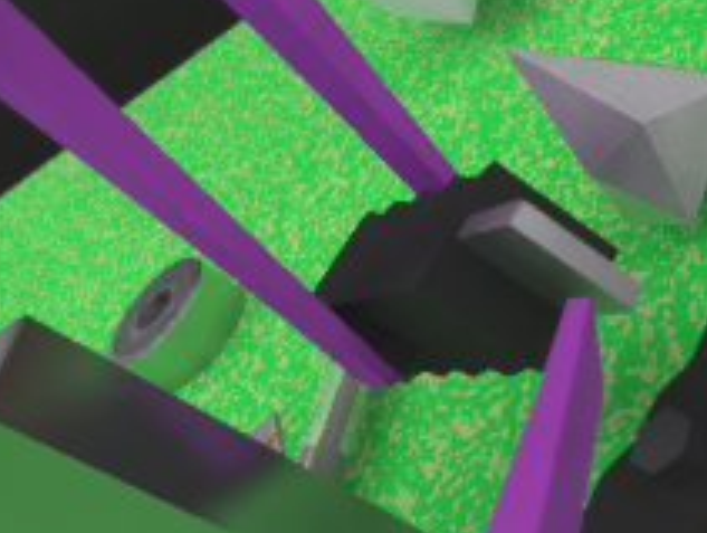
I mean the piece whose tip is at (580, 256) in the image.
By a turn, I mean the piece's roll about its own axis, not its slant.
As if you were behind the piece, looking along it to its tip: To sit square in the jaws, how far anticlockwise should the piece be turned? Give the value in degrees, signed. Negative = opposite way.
12

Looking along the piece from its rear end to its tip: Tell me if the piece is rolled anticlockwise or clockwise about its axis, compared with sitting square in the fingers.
Clockwise

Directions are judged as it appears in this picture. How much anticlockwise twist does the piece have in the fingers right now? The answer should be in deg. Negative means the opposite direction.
12
